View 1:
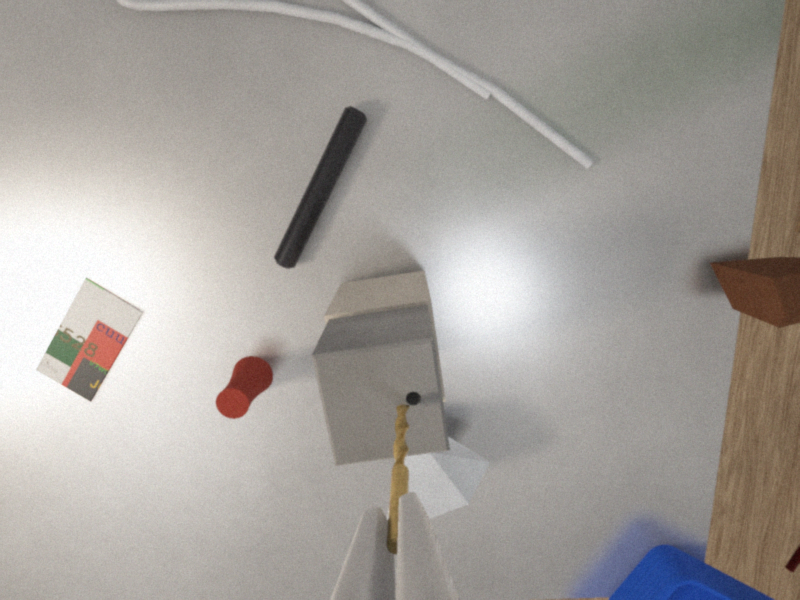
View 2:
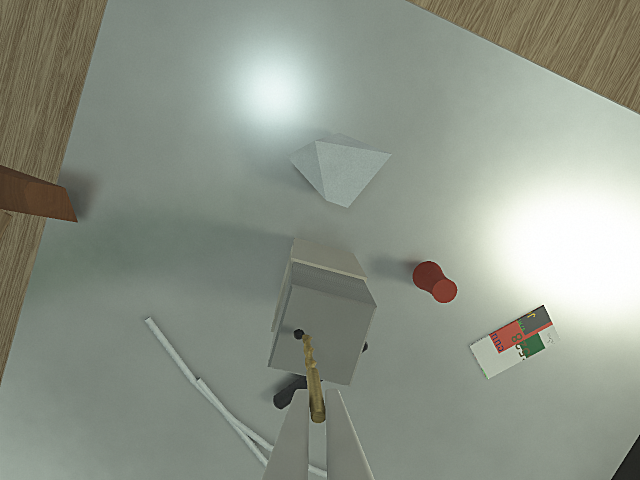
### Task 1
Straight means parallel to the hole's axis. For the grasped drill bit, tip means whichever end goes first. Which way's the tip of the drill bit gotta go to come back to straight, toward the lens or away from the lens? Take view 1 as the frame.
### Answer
Away
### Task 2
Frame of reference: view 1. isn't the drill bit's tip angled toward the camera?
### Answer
yes
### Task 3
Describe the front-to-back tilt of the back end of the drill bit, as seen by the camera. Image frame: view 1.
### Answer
Leaning away from the camera
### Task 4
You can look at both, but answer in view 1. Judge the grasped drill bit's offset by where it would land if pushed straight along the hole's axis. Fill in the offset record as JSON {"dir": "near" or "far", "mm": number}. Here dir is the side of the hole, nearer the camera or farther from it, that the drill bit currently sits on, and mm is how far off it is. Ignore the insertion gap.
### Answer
{"dir": "far", "mm": 1.6}
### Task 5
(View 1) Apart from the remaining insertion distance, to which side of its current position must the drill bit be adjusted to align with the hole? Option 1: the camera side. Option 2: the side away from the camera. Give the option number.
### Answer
1
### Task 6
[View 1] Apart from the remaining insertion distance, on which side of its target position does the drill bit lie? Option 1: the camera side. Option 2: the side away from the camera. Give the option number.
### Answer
2
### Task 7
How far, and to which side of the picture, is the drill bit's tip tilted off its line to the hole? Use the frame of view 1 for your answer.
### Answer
1.7° to the right
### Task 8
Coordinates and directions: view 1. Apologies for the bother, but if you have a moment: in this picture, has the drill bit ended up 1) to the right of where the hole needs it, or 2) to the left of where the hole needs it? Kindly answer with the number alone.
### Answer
2
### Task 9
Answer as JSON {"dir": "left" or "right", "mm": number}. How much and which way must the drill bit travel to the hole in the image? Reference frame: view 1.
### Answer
{"dir": "right", "mm": 3.6}
